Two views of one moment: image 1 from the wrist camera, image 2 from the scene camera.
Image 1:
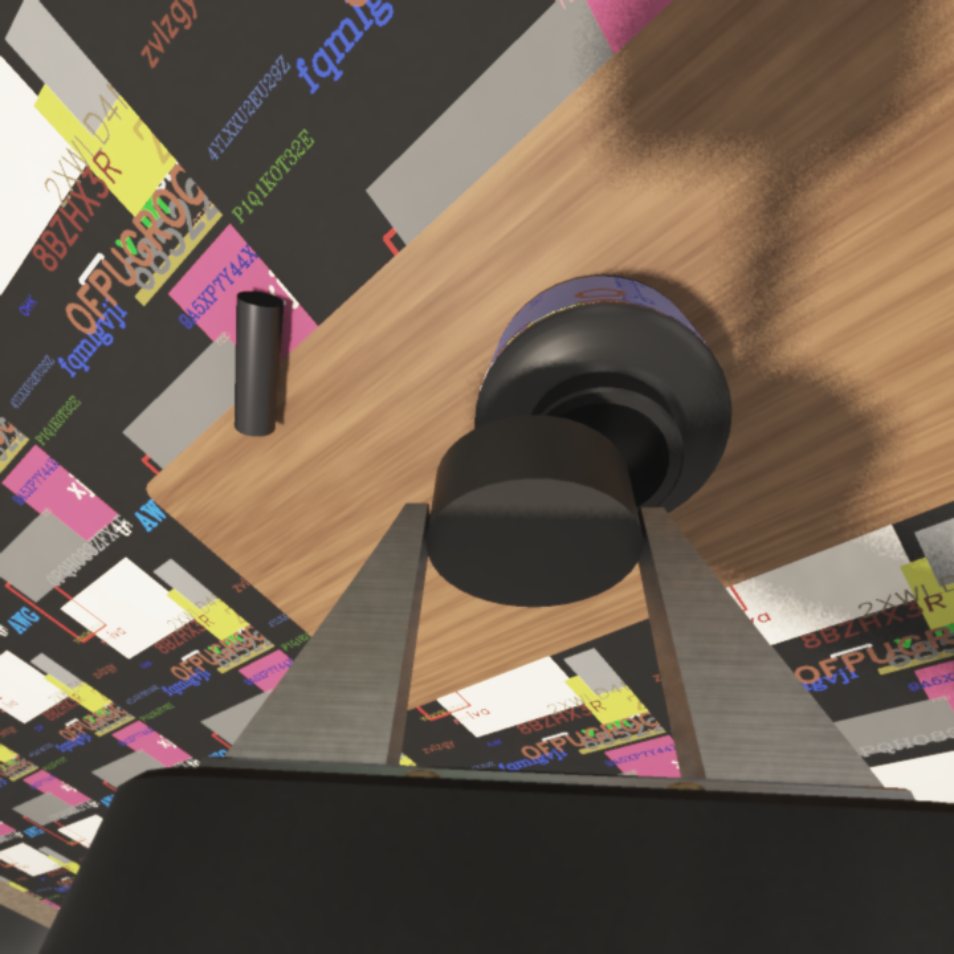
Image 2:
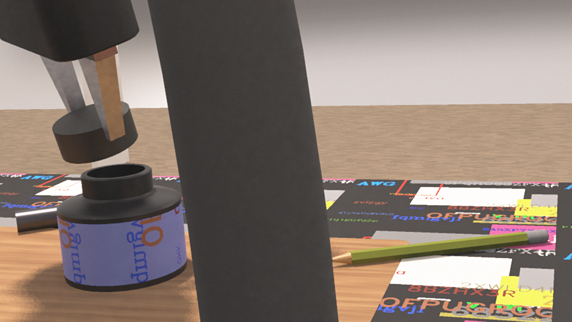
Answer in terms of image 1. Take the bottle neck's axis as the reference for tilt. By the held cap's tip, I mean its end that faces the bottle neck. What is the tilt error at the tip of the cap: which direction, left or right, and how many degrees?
Left, 4°
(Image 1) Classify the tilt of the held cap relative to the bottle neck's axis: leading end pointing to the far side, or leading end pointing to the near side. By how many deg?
15° to the near side
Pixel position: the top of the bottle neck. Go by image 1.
(600, 463)
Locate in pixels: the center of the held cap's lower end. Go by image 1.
(530, 488)
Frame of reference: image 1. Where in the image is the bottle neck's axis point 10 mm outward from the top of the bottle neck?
(602, 482)
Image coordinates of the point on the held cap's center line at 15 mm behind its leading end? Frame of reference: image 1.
(532, 534)
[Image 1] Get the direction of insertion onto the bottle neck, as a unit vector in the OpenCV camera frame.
[0.15, -0.51, 0.85]
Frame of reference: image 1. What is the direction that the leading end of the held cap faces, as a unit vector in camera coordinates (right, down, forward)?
[0.05, -0.71, 0.70]
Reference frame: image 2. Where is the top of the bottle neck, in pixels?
(116, 171)
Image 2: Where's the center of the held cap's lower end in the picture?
(100, 145)
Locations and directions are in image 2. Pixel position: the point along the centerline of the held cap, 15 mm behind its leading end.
(93, 124)
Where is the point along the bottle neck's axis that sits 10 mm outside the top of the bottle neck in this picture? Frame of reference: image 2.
(114, 155)
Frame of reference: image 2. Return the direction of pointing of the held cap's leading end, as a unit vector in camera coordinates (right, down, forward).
[0.21, 0.88, 0.42]
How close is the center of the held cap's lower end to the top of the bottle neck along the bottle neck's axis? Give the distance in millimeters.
14.2 mm
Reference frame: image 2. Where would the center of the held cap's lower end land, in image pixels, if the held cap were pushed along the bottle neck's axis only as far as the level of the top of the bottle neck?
(102, 167)
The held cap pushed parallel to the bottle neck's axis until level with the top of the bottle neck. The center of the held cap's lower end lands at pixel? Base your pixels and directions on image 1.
(533, 462)
